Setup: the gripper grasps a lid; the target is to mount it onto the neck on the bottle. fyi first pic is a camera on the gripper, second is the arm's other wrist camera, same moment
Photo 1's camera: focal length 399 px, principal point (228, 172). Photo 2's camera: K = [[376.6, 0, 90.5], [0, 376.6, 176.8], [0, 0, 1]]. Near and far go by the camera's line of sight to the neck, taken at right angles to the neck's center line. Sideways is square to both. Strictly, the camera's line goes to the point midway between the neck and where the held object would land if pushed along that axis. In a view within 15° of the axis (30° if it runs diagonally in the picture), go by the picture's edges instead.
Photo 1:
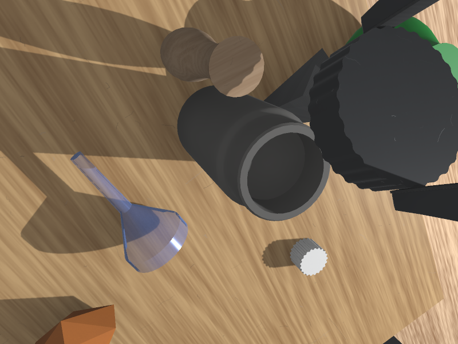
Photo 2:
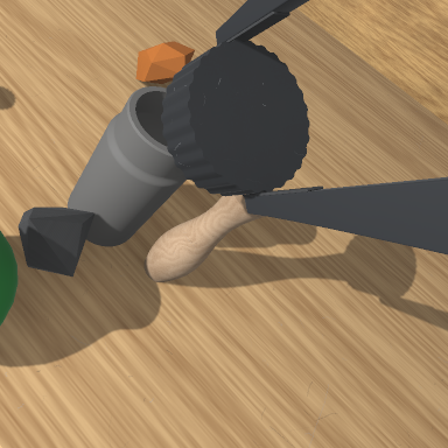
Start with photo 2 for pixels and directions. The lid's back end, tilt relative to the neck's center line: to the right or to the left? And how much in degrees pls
19 degrees right

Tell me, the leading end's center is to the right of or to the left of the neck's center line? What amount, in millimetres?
20.9 mm right

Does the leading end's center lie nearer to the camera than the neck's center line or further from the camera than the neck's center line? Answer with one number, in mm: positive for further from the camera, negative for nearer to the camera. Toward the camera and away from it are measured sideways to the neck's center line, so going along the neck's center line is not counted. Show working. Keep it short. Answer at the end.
Photo 2: leading end at (221, 125), neck at (170, 119)
Photo 1: leading end at (371, 117), neck at (286, 174)
Let g be the gap along the axis, d the offset away from photo 2's camera, and s the offset to the right in photo 2
s ≈ 20.9 mm
In photo 2 it looks 9.7 mm out along the axis: 0.79 g + 0.61 d - 0.04 s = 9.7
In photo 1 it looks -38.0 mm across the axis (down is positive): 0.95 d - 0.3 s = -38.0
Solving: g = 39.1 mm, d = -33.4 mm
Answer: -33.4

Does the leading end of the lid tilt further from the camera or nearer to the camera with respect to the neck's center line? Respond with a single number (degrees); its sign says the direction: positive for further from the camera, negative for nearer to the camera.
18
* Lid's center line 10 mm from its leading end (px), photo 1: (390, 110)
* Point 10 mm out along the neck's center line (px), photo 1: (296, 181)
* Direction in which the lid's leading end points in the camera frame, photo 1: [-0.37, 0.12, 0.92]
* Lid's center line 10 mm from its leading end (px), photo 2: (239, 119)
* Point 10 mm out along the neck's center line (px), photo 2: (179, 107)
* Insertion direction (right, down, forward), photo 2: [-0.31, 0.54, 0.78]
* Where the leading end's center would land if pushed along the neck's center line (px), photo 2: (176, 175)
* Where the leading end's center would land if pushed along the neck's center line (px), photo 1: (318, 100)

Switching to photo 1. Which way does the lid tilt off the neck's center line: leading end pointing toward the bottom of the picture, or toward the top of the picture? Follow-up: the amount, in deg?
24 degrees down

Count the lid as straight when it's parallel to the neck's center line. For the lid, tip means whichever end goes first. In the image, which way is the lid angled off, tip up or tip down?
Tip down
